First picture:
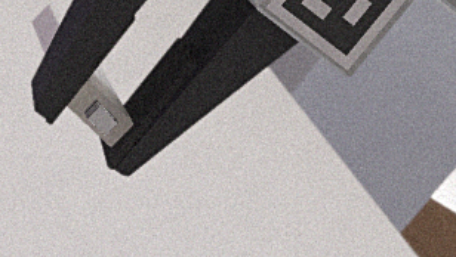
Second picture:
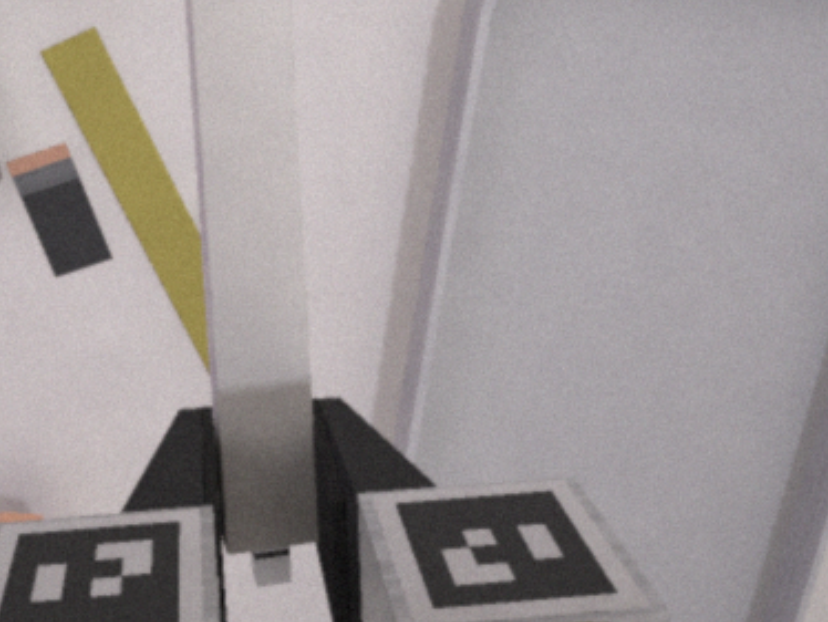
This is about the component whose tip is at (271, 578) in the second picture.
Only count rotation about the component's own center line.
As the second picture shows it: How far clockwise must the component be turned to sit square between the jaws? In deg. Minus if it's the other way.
7

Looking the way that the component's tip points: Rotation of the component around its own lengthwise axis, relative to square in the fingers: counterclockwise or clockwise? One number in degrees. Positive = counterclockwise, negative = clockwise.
7
